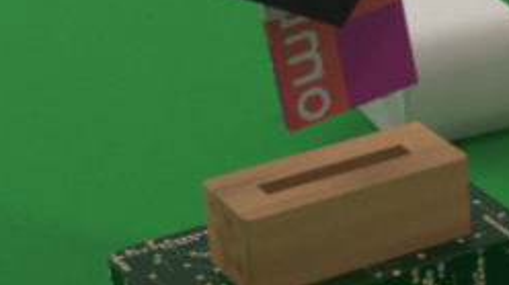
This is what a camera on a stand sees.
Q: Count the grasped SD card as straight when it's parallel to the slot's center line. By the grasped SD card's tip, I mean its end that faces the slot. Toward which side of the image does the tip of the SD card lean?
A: Right

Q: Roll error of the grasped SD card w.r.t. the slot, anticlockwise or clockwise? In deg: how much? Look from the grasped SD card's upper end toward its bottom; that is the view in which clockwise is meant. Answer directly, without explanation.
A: 0°

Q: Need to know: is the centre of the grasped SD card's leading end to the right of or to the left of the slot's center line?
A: Right

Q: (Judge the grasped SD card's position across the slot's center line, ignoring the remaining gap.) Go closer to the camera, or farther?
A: Closer.

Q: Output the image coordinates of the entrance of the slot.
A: (335, 169)

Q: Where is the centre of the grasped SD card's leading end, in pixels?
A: (352, 106)

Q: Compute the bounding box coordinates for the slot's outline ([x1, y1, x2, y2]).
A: [256, 144, 412, 195]

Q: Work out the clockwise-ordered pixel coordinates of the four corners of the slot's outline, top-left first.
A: (256, 185), (400, 144), (412, 153), (267, 195)

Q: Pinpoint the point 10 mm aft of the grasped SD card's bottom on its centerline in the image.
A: (341, 51)

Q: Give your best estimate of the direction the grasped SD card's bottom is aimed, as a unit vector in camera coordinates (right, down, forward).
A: [0.16, 0.93, 0.34]

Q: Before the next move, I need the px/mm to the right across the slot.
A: 6.2

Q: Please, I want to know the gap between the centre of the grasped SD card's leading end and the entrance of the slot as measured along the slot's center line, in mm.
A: 7.5

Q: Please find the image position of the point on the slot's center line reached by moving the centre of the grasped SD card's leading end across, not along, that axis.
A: (331, 126)

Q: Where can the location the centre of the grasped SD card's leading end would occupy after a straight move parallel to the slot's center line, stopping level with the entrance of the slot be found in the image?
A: (356, 148)
